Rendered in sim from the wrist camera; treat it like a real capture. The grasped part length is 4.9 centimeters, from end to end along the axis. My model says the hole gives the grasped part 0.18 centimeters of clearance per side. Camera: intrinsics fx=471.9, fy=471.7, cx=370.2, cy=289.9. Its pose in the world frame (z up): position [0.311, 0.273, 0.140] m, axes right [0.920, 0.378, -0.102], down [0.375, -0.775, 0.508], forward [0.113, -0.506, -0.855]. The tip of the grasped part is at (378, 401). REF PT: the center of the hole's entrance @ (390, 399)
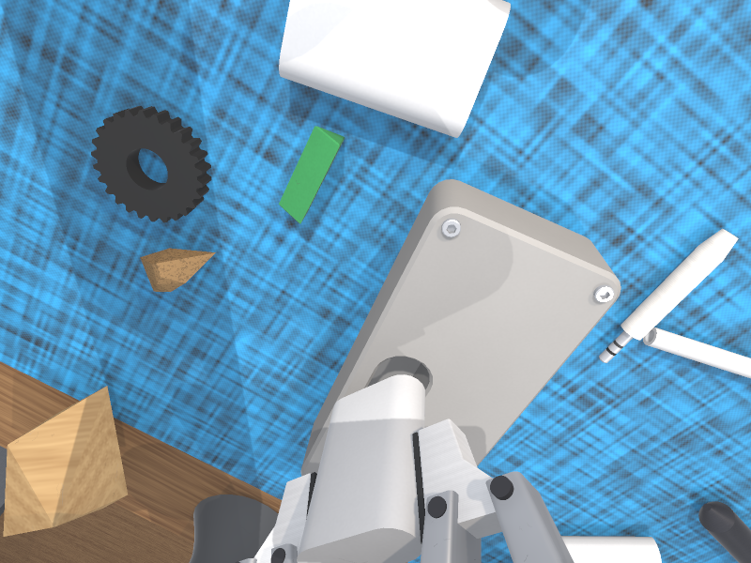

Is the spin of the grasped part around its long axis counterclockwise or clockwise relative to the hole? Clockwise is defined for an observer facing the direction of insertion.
clockwise
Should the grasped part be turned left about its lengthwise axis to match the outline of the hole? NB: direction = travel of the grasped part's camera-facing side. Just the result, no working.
yes
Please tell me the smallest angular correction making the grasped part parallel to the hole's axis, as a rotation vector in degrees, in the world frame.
[-1, 0, 0]
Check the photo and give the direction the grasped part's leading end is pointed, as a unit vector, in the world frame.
[0.00, 0.02, -1.00]
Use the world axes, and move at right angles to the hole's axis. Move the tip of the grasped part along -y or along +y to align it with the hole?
-y
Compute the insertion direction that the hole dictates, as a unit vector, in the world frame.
[0.00, 0.00, -1.00]
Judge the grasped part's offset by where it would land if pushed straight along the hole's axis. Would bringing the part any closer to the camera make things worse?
Yes
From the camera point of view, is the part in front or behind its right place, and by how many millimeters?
In front, 3.1 mm
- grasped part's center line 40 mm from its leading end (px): (362, 518)
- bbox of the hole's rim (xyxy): [354, 359, 429, 435]
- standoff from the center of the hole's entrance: 4.9 mm
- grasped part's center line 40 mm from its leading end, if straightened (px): (363, 517)
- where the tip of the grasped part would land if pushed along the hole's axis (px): (379, 391)
